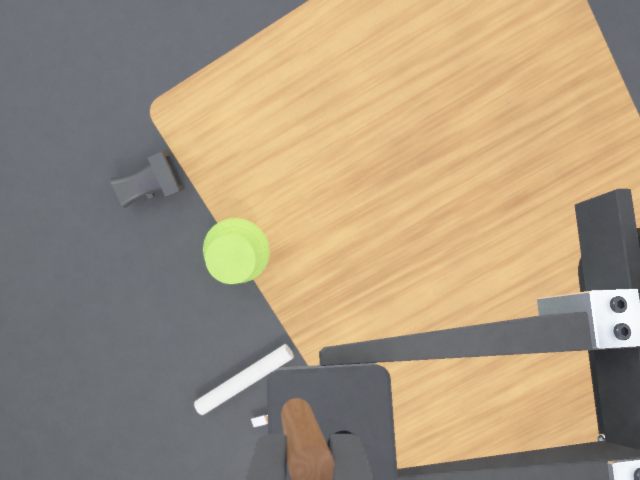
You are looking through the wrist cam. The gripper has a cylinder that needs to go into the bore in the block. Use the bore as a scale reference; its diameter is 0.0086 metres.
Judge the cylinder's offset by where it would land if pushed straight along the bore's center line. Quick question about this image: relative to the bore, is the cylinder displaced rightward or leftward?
It's displaced leftward.

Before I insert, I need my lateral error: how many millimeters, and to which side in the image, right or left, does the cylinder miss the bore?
11.9 mm, left

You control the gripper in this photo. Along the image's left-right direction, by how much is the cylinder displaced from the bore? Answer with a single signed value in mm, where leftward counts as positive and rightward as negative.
+11.9 mm

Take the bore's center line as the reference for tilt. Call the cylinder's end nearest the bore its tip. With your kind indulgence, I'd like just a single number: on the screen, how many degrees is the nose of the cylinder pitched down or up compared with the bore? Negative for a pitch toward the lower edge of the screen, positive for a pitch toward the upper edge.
+4°

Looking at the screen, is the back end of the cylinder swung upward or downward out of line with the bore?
downward

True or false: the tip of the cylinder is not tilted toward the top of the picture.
False

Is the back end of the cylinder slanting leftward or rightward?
It slants rightward.

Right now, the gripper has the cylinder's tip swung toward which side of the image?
Left

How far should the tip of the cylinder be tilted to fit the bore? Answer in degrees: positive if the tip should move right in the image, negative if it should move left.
+4°

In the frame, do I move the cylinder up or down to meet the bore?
down
